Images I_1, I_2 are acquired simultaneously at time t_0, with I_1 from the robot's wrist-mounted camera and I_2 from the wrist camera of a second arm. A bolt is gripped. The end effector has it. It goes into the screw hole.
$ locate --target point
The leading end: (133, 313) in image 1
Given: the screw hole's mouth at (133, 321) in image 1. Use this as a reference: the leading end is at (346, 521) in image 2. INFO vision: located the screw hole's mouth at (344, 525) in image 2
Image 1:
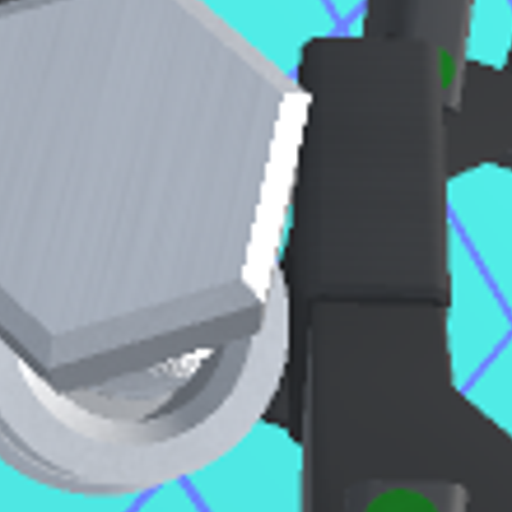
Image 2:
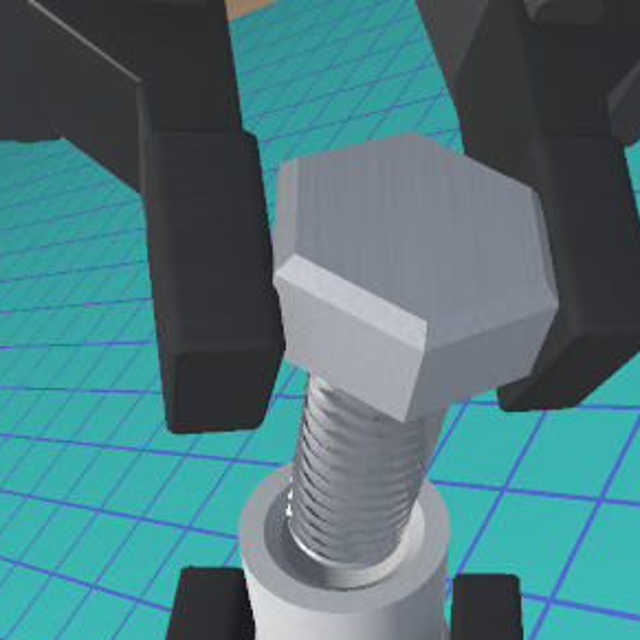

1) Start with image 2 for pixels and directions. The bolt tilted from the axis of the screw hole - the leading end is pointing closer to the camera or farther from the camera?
farther

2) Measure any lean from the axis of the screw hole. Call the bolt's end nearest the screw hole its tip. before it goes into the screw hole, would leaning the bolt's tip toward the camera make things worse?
no

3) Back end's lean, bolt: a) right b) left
a
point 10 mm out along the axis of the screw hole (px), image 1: (145, 313)
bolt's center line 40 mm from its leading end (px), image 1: (109, 189)
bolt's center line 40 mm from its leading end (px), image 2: (400, 299)
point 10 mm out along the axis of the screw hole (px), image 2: (341, 475)
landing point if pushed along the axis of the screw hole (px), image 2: (346, 528)
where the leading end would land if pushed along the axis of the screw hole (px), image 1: (131, 315)

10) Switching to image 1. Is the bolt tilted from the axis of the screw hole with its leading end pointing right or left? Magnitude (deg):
right, 7.9°

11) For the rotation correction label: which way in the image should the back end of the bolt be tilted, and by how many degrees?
Right, 7.9°
